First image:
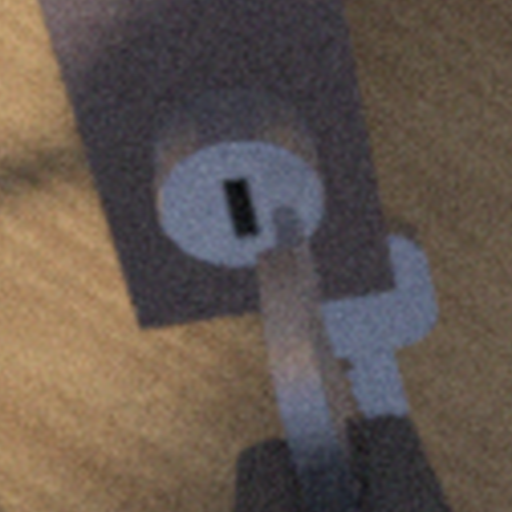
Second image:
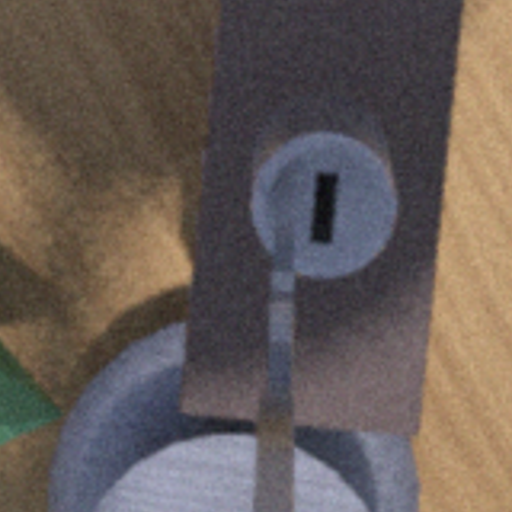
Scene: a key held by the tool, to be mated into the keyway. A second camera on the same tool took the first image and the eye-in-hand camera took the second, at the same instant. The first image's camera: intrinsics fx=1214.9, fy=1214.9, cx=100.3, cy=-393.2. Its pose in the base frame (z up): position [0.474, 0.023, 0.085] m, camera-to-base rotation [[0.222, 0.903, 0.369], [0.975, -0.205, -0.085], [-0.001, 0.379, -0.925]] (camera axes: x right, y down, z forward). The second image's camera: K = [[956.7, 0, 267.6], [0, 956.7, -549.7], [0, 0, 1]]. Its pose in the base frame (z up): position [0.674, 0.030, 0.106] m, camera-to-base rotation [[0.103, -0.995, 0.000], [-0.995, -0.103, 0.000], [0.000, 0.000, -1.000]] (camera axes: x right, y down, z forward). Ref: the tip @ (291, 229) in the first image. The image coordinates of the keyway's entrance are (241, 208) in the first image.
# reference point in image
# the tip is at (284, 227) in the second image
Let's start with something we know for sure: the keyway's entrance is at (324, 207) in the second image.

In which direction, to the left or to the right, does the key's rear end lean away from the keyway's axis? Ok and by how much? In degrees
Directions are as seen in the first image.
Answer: 0°
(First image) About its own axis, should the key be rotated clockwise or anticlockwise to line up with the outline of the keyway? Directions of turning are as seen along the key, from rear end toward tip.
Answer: Clockwise
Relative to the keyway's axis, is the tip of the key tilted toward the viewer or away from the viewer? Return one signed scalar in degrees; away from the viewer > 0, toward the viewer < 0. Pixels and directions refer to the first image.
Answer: +22
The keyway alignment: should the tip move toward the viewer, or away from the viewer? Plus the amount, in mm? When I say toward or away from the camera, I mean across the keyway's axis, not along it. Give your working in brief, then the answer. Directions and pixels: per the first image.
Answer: The first image: tip at (291, 229), keyway at (241, 208)
The second image: tip at (284, 227), keyway at (324, 207)
Let g be the gap along the axis, d the offset away from the first image's camera, and s the offset to the right in the first image
s ≈ 4.9 mm
In the first image it looks 2.4 mm out along the axis: 0.75 g + 0.66 d - 0.01 s = 2.4
In the second image it looks 1.5 mm out along the axis: 0.62 g - 0.76 d - 0.19 s = 1.5
Solving: g = 3.5 mm, d = -0.3 mm
Final answer: 0.3 mm away
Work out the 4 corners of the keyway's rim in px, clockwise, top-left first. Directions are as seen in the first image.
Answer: (220, 180), (246, 175), (261, 235), (235, 239)
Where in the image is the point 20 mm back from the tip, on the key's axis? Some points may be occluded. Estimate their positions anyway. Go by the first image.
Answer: (312, 351)
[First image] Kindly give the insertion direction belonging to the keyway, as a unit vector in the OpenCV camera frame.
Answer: [0.00, -0.38, 0.93]
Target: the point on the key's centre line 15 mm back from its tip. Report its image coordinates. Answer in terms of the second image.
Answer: (279, 389)
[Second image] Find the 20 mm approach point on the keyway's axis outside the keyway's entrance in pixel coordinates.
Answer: (336, 364)
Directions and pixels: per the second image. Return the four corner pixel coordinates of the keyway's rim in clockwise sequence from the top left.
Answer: (316, 170), (339, 173), (332, 245), (309, 242)
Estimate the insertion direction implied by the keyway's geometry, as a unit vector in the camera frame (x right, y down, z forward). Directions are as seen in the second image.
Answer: [0.00, 0.00, 1.00]
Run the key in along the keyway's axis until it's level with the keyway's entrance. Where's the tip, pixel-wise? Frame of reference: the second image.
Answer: (284, 203)
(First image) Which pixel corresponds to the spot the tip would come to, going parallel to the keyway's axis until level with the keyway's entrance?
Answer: (286, 200)
